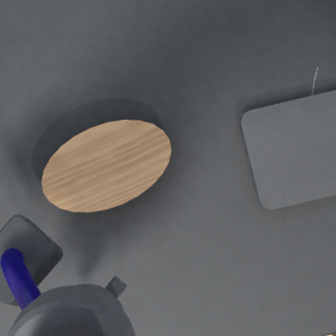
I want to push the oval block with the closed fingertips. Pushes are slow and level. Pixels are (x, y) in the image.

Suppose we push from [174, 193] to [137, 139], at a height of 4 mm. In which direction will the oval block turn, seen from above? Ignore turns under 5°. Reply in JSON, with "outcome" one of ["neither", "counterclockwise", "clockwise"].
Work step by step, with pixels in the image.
In the image, it goes mostly up.
The center of mass is at [106, 166].
The push's line passes right of the center of mass.
Pushing up, right of the center of mass, turns it counterclockwise.
Answer: {"outcome": "counterclockwise"}
